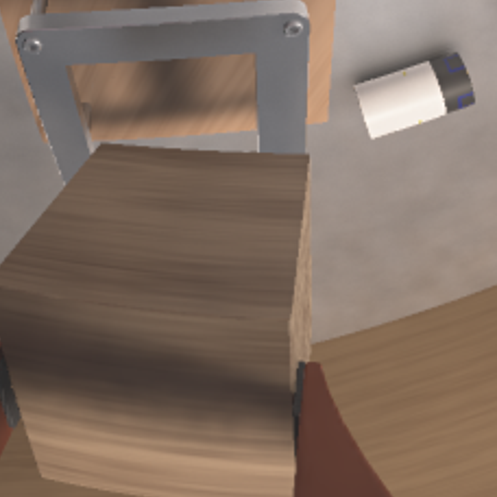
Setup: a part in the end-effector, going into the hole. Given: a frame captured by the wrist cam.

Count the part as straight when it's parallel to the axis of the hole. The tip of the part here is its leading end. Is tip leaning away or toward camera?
away
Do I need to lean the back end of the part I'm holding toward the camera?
No.
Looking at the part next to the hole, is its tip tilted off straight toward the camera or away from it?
Its tip is tilted off away from the camera.
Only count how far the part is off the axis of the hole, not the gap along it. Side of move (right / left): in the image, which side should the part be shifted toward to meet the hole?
Left
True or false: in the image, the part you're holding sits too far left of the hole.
False
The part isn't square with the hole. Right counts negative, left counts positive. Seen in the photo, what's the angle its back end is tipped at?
14°
